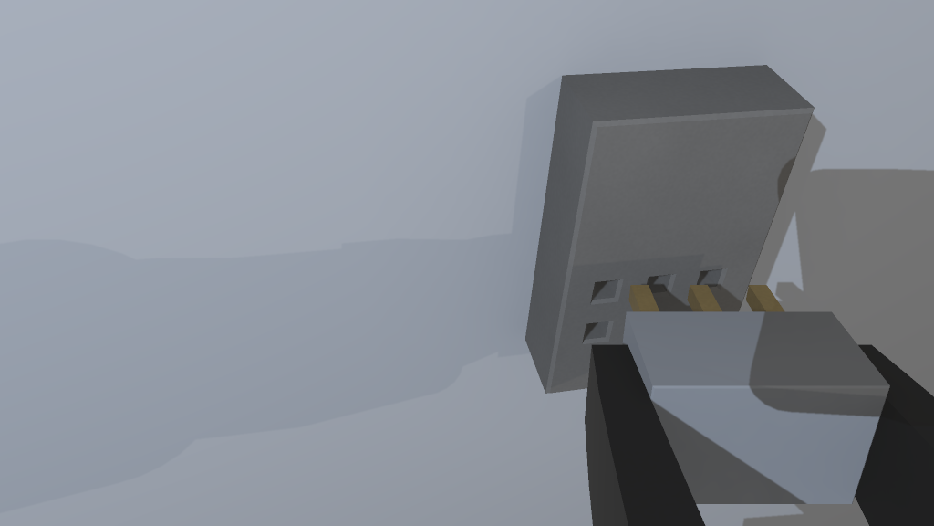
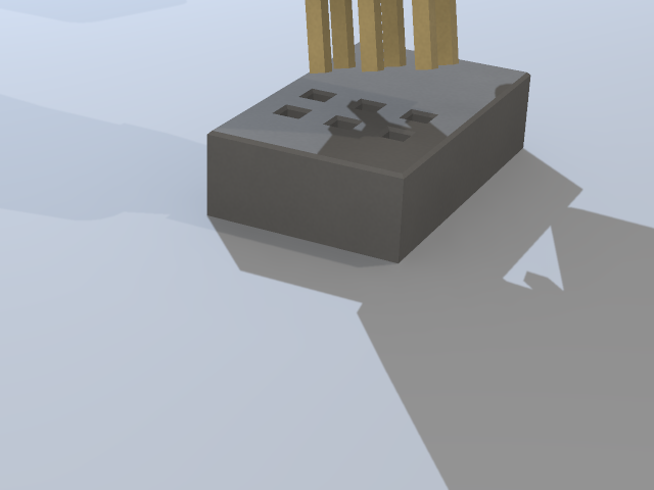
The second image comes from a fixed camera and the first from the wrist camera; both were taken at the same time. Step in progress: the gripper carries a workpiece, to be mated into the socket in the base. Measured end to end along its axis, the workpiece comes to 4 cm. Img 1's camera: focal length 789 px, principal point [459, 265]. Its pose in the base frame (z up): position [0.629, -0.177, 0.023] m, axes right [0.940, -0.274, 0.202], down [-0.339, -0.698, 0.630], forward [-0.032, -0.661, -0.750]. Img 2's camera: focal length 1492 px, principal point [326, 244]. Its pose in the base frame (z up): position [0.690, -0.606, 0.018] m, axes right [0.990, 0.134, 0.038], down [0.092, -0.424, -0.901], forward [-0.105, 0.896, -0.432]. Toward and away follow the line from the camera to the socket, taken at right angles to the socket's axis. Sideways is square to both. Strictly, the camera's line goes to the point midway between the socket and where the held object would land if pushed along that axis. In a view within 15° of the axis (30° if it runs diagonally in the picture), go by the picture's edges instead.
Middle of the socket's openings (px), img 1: [653, 307]
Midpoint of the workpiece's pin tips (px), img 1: [693, 317]
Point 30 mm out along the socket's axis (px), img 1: [714, 412]
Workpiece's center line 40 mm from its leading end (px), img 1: [757, 448]
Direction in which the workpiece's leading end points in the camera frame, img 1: [0.00, -0.48, 0.88]
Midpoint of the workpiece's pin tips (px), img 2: [384, 68]
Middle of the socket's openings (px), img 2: [355, 114]
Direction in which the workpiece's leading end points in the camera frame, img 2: [0.06, 0.98, 0.18]
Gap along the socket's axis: 9 mm
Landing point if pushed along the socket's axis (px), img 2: [382, 110]
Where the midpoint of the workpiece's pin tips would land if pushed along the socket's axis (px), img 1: [674, 287]
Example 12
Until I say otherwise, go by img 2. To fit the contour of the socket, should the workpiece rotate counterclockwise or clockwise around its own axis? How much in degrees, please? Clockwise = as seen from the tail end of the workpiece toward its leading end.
Clockwise, 1.6 degrees
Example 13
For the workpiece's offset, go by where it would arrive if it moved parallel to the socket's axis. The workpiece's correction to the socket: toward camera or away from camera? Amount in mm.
Toward camera, 3 mm.
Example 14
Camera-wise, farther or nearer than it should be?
Farther
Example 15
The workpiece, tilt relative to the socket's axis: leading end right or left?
Right
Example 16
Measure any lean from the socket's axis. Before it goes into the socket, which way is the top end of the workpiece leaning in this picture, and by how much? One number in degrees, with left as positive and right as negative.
6.3°
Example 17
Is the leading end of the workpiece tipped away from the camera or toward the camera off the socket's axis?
Toward
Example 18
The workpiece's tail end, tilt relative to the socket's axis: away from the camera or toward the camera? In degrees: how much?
Away, 15.2 degrees
